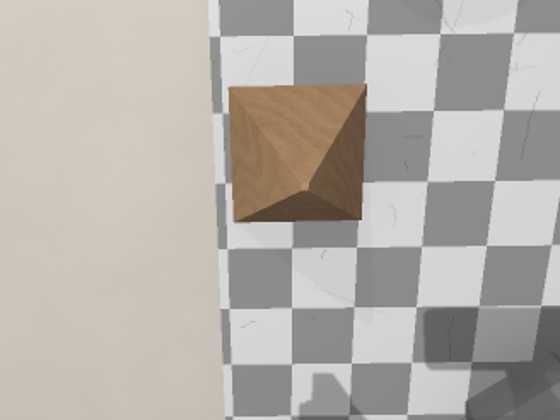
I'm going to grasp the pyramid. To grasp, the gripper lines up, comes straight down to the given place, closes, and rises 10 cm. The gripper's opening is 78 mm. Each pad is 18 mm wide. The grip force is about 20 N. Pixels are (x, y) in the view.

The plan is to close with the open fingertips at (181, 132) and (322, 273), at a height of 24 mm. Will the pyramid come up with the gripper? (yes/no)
no
